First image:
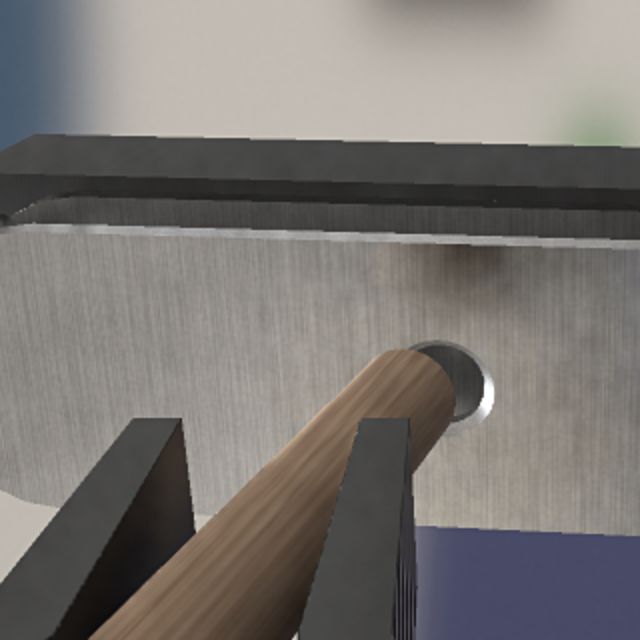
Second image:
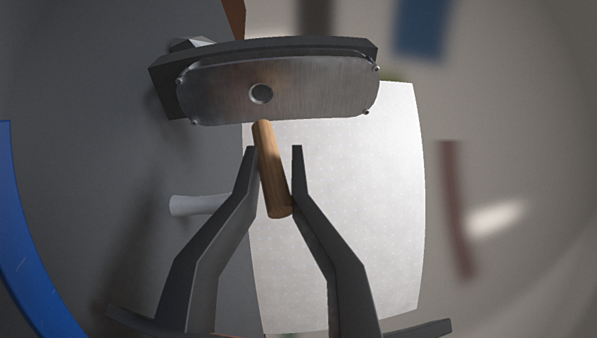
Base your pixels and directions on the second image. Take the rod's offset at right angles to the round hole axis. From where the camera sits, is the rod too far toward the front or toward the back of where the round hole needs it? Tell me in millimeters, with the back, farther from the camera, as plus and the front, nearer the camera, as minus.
+10.0 mm
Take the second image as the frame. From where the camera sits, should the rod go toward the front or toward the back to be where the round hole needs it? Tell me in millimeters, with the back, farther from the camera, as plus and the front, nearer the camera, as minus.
-10.0 mm
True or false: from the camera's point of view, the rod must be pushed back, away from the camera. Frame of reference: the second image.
False
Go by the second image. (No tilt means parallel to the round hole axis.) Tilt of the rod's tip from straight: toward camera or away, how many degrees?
Toward, 2°
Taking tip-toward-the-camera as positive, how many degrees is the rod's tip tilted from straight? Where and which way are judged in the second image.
2 degrees
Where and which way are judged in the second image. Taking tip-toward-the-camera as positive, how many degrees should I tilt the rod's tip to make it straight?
-2 degrees
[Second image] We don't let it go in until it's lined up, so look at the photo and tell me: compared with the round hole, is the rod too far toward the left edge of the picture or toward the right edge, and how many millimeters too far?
Toward the right edge, 2.0 mm
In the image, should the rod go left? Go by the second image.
Yes
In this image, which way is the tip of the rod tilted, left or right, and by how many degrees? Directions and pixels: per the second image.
Left, 11 degrees
